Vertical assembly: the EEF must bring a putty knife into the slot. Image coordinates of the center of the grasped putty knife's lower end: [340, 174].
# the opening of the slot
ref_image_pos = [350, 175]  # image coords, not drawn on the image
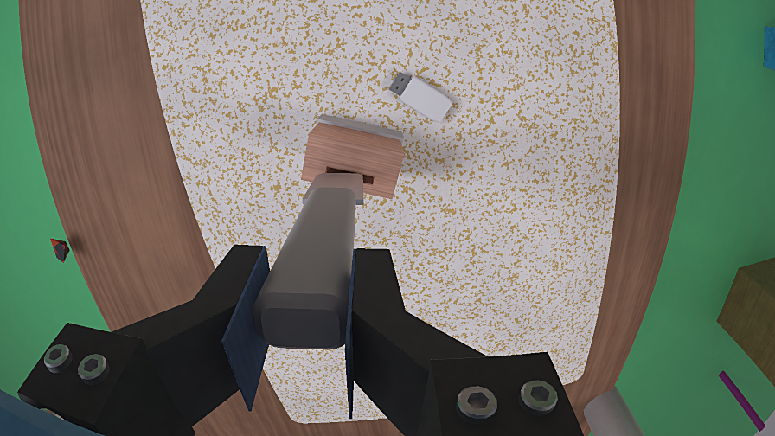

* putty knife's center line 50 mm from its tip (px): [334, 197]
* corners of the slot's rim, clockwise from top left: [327, 167], [374, 177], [372, 184], [325, 174]
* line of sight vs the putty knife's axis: 11.4 degrees
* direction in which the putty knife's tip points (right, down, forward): [-0.07, -0.31, 0.95]
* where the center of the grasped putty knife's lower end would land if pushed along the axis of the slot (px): [340, 173]
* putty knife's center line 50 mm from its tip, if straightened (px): [329, 210]
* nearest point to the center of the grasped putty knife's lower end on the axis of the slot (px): [350, 176]
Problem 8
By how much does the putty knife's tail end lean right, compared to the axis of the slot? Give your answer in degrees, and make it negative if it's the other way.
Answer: 0.7
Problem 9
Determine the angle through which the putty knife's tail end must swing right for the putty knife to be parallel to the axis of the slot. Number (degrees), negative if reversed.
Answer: -0.7
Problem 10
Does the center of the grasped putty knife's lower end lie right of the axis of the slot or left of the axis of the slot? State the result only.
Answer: left
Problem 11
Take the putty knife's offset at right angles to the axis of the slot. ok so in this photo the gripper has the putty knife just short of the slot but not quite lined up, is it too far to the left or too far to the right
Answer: too far to the left
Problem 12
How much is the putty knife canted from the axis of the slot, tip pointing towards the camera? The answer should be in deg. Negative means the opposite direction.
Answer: -7.1
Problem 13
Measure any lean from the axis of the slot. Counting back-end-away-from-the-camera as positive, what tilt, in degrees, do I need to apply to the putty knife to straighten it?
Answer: 7.1 degrees
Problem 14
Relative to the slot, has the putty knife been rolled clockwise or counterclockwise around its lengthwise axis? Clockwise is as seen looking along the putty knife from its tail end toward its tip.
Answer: counterclockwise
